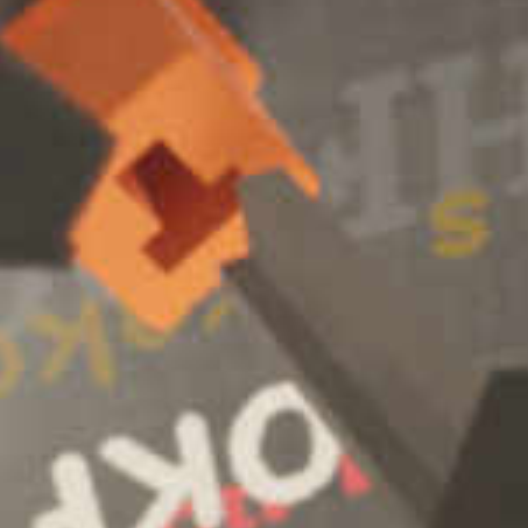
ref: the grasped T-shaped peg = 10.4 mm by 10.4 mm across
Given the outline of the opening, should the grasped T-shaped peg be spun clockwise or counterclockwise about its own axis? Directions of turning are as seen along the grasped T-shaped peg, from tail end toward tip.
Counterclockwise

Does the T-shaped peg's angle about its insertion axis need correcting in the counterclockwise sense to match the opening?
Yes.

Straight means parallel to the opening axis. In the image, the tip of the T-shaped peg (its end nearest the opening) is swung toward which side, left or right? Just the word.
left

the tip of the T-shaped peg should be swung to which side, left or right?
right

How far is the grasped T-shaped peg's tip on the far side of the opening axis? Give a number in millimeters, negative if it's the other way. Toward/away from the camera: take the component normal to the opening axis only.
2

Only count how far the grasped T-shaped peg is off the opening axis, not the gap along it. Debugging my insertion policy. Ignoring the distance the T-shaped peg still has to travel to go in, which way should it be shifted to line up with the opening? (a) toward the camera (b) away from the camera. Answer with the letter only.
a
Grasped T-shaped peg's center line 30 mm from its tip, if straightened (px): x=392, y=413
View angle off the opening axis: 31°
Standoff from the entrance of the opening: 9 mm
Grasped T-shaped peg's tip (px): x=265, y=222
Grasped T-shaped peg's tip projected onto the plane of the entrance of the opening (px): x=237, y=179
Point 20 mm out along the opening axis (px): x=239, y=307
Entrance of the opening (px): x=175, y=196
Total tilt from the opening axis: 4°
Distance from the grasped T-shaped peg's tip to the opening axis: 6 mm
